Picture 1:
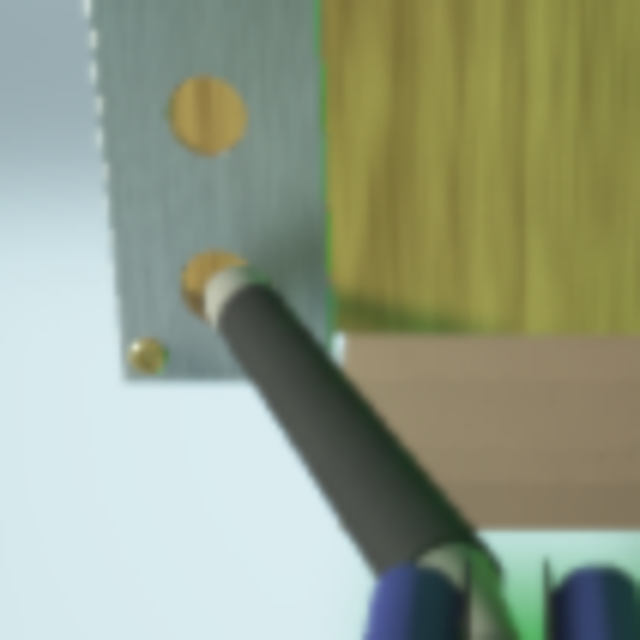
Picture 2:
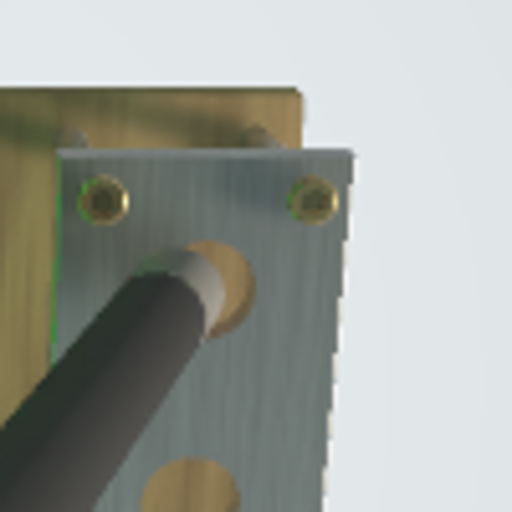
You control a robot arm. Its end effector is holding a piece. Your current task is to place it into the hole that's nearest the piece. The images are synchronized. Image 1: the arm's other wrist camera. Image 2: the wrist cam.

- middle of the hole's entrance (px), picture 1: [218, 287]
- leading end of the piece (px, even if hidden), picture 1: [237, 297]
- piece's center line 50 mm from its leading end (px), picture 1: [306, 391]
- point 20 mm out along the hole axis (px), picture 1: [194, 321]
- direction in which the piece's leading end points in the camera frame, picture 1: [-0.36, -0.31, 0.88]
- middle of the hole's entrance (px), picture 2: [204, 291]
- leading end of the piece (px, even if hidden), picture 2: [178, 290]
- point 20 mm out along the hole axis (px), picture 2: [235, 338]
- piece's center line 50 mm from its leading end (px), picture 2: [87, 413]
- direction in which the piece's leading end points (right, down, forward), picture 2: [0.36, -0.30, 0.89]
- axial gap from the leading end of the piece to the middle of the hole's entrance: 3.0 mm
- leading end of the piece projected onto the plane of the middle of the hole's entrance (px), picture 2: [174, 284]
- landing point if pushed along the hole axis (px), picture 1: [240, 292]
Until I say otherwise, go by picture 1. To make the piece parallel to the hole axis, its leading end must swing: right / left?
right
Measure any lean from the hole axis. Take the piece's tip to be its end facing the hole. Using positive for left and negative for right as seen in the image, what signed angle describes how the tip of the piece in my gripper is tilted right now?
21°
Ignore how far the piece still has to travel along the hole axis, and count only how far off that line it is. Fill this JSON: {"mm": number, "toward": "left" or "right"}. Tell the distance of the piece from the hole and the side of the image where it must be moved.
{"mm": 3.9, "toward": "left"}
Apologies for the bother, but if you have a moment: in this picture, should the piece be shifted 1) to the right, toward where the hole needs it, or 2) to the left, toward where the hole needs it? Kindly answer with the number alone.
2
